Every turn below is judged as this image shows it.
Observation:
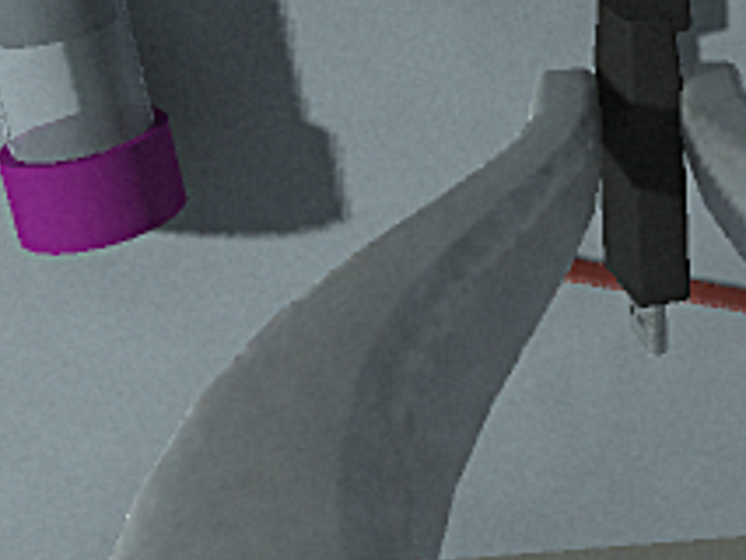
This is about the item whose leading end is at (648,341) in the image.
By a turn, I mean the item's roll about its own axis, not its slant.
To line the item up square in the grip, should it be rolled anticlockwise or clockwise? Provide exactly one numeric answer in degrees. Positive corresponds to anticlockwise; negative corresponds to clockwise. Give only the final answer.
-14
